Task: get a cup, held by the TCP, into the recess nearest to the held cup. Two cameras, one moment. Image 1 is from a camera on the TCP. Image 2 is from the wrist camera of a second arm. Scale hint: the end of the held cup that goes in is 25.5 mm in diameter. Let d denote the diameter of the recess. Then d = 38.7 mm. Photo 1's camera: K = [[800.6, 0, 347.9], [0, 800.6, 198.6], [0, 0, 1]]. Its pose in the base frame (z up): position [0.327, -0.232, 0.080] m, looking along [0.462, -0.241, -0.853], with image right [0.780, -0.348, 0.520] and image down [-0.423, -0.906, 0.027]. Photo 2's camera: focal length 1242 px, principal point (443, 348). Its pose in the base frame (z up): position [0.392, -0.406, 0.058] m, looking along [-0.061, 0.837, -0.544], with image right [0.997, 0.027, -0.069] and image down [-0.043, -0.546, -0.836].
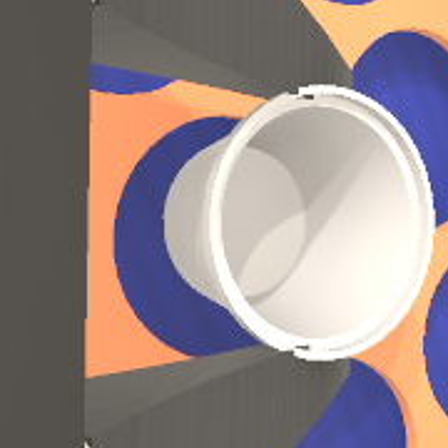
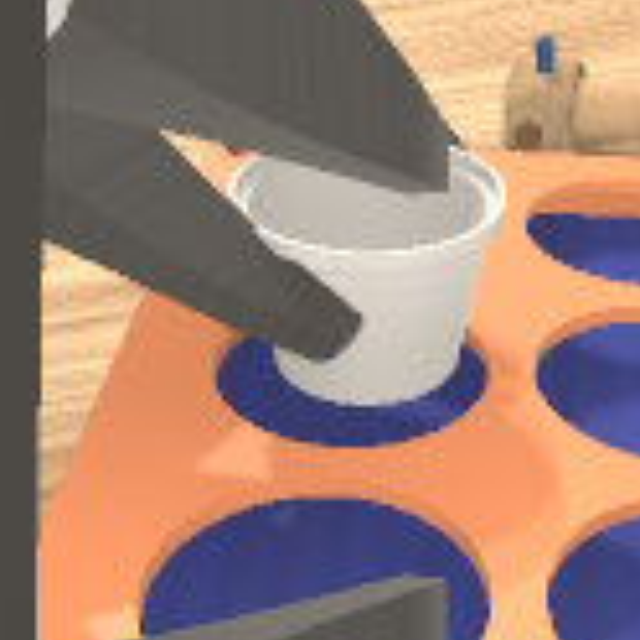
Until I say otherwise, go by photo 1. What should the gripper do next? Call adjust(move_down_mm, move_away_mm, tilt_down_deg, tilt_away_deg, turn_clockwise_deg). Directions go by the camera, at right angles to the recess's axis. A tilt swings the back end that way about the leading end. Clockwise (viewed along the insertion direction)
adjust(2.5, -0.8, 0, 0, 0)
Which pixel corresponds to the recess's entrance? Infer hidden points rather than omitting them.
(232, 237)
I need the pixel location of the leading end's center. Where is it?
(239, 221)
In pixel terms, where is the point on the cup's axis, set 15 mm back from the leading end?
(291, 222)
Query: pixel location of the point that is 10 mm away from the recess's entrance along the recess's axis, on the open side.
(265, 239)
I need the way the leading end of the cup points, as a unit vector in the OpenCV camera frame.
[-0.60, 0.02, 0.80]
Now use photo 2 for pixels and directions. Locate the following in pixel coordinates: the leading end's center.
(367, 352)
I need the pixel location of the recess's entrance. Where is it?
(352, 362)
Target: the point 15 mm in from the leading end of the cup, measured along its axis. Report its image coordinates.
(367, 257)
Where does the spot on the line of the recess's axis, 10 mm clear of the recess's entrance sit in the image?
(352, 300)
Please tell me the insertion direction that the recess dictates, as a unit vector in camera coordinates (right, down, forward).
[-0.04, 0.84, 0.55]
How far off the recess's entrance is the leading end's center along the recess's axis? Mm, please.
0.6 mm
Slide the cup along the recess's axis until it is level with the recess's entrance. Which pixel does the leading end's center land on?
(367, 355)
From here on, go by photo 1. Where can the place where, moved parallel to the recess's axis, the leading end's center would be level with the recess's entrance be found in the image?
(237, 221)
